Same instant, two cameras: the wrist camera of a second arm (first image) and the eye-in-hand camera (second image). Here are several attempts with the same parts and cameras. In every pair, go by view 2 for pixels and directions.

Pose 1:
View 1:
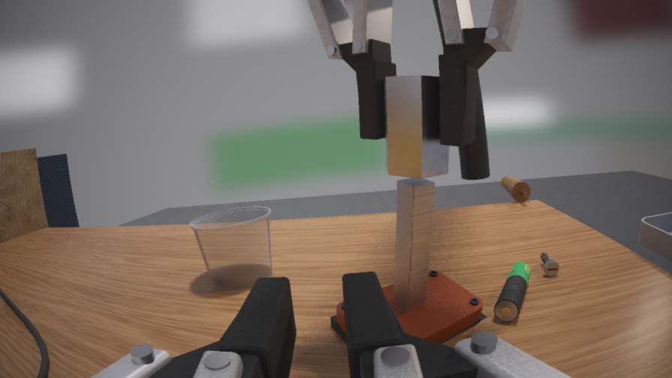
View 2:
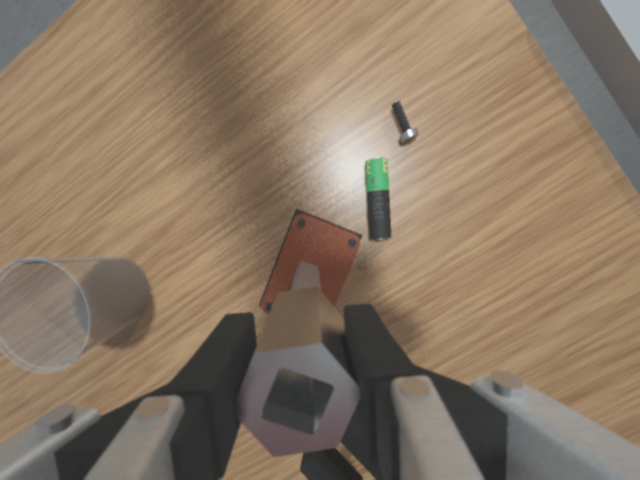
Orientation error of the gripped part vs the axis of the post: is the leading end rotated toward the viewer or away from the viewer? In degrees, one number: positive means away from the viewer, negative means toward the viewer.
0

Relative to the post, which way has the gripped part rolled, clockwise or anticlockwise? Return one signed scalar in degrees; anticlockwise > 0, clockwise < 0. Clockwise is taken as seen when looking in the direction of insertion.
0

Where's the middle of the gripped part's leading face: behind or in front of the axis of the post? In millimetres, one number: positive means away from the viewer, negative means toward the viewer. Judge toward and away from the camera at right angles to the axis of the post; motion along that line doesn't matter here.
0

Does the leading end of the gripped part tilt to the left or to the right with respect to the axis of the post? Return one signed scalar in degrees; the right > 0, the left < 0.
0

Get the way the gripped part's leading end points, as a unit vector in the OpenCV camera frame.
[-0.03, -0.12, 0.99]

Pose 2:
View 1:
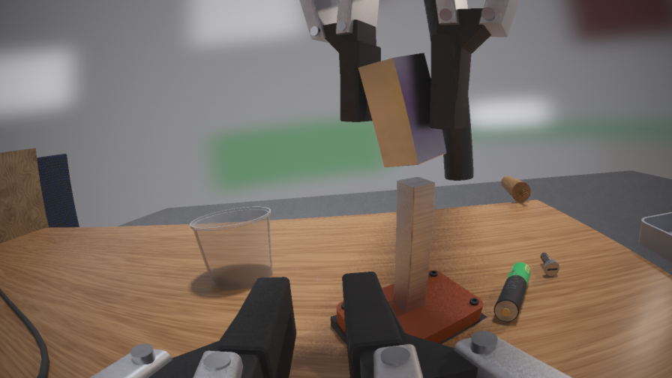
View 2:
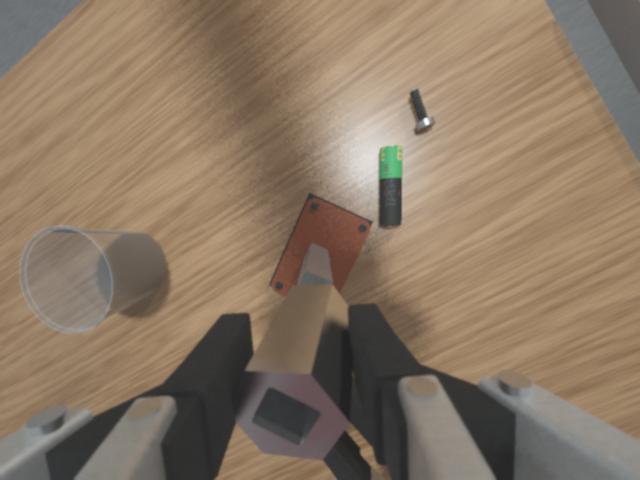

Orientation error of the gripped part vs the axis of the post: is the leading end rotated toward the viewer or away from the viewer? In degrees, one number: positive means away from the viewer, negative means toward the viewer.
-9

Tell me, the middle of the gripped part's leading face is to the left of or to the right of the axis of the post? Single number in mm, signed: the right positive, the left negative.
1

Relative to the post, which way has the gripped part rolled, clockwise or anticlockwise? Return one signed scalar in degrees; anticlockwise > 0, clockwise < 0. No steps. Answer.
-1

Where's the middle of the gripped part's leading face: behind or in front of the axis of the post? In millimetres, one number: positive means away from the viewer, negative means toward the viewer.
5

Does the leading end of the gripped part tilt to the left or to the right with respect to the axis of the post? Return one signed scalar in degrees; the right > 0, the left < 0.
9

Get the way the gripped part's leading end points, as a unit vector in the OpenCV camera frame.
[0.16, -0.30, 0.94]

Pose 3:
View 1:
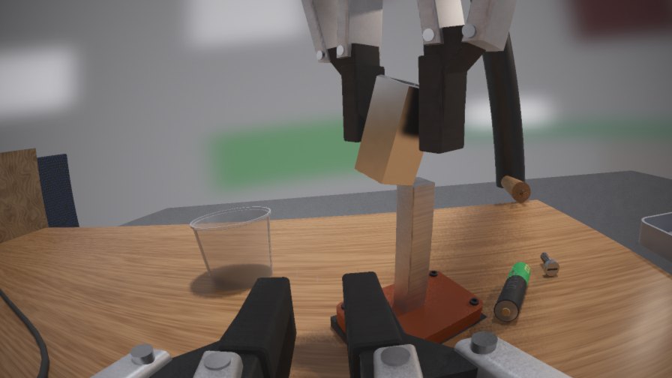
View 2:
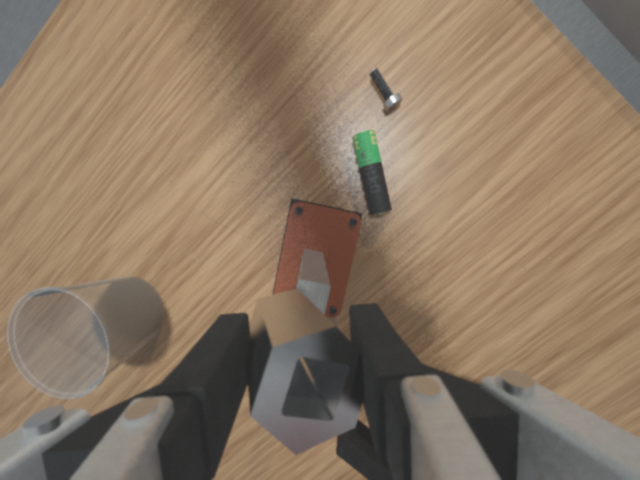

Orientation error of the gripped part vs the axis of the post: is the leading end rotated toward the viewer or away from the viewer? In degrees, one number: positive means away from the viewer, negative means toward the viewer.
8

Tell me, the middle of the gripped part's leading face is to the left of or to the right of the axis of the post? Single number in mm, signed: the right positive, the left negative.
-9

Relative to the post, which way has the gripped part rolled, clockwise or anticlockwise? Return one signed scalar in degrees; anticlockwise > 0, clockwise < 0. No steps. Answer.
-8

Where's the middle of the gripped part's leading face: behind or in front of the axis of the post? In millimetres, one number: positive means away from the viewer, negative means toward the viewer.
10

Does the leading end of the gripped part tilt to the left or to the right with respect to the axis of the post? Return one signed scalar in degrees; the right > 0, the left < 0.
-16

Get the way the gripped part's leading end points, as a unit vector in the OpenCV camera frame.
[-0.31, -0.03, 0.95]
